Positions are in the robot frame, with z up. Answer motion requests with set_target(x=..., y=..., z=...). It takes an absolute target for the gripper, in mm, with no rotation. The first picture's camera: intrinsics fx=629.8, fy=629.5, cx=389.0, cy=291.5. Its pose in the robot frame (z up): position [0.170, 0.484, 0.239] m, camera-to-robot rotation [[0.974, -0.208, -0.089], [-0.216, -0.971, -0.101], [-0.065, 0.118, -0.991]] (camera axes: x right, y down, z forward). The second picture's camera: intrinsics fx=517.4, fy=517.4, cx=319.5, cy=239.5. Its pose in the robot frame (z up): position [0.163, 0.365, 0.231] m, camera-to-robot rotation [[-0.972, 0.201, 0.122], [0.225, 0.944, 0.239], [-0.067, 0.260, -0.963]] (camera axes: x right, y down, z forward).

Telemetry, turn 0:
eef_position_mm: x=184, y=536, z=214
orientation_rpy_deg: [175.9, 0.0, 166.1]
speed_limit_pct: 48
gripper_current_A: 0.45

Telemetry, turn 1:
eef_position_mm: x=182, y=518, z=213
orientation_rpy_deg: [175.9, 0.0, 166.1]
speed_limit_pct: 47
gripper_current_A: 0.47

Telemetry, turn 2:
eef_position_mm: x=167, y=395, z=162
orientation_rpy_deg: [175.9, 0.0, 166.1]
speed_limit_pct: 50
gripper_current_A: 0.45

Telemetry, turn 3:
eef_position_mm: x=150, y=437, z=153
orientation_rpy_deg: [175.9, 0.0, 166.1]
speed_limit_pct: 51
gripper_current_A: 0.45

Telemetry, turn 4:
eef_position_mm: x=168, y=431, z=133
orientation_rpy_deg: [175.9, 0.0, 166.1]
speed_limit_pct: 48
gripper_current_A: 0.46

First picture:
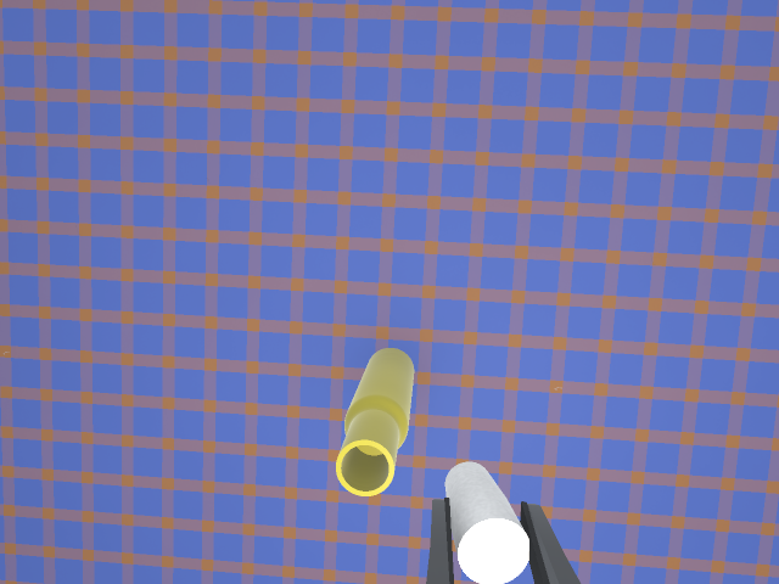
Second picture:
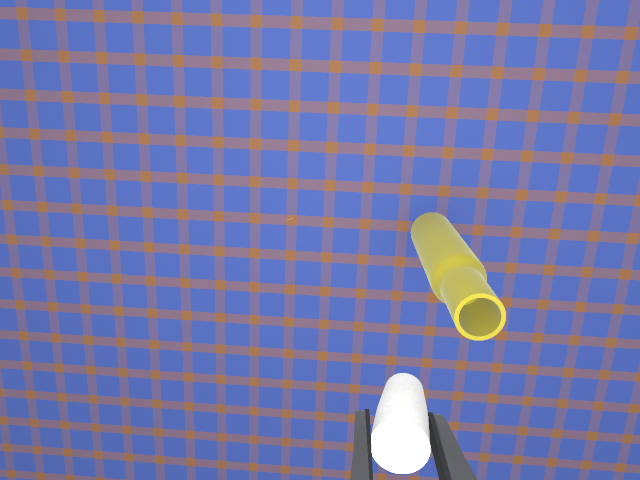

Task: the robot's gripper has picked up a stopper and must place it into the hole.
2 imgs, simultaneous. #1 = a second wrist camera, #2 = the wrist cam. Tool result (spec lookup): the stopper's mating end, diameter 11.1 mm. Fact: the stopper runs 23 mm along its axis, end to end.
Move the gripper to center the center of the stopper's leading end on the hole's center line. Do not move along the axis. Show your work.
Now at x=168, y=431, z=133
Move by x=-24, y=-3, z=0
x: 168 - 24 = 144
y: 431 - 3 = 428
z: 133 + 0 = 133
Answer: set_target(x=144, y=428, z=133)
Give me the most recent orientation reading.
[175.9, 0.0, 166.1]
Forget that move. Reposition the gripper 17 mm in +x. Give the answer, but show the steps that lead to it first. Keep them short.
Now at x=168, y=431, z=133
Move by x=17, y=0, z=0
x: 168 + 17 = 185
y: 431 + 0 = 431
z: 133 + 0 = 133
Answer: set_target(x=185, y=431, z=133)
